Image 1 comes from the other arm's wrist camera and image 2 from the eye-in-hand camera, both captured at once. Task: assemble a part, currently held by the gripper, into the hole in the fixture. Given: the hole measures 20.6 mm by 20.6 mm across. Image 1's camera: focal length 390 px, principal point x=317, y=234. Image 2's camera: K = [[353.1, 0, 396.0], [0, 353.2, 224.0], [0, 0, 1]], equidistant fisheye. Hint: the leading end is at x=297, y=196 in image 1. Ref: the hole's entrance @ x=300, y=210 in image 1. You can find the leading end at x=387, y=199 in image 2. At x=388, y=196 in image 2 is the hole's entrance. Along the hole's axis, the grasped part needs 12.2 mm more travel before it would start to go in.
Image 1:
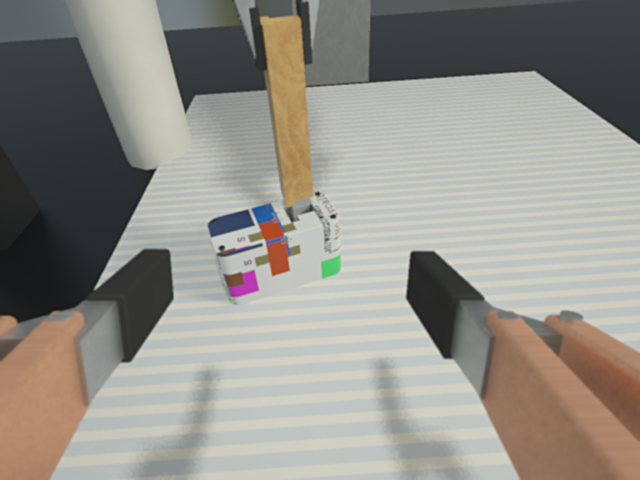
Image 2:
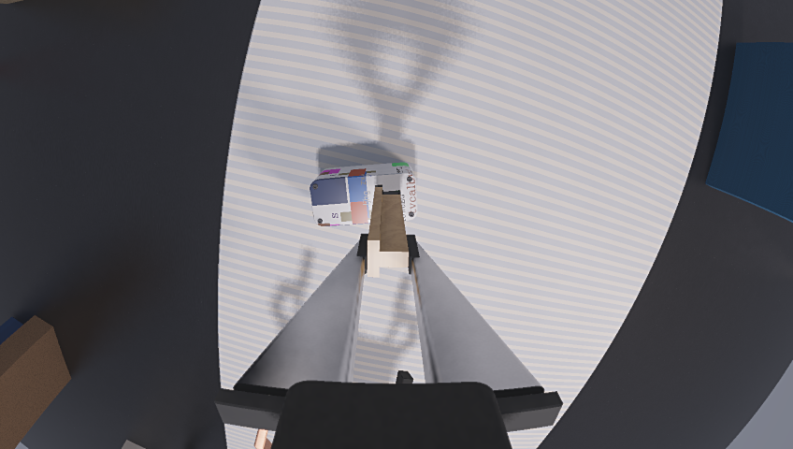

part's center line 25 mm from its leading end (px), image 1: x=294, y=164
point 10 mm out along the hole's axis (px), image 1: x=299, y=199
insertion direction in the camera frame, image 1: [0.05, 0.76, 0.65]
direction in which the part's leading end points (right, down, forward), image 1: [0.05, 0.76, 0.65]
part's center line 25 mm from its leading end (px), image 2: x=387, y=209
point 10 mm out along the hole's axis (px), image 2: x=388, y=199
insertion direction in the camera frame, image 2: [-0.03, -0.34, 0.94]
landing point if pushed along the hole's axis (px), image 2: x=387, y=195
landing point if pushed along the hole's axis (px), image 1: x=299, y=210

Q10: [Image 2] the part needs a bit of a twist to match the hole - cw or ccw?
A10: ccw

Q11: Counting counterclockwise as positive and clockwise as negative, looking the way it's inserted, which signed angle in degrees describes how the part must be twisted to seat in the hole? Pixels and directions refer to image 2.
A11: 6°

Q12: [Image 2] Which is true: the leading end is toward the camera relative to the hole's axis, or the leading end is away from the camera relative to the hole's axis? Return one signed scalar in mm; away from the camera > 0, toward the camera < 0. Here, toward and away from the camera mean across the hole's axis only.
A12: -0.6
